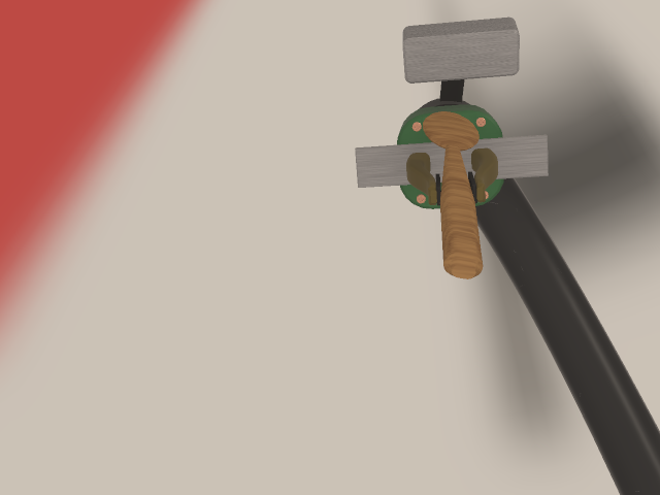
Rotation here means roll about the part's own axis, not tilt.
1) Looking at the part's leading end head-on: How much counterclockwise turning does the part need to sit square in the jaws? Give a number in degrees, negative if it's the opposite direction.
+14
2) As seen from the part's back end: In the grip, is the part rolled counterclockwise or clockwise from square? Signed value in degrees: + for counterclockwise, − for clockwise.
+14
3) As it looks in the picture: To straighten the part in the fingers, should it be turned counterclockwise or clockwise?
Counterclockwise
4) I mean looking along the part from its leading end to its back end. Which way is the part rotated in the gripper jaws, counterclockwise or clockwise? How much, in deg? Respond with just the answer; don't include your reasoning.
14 deg clockwise
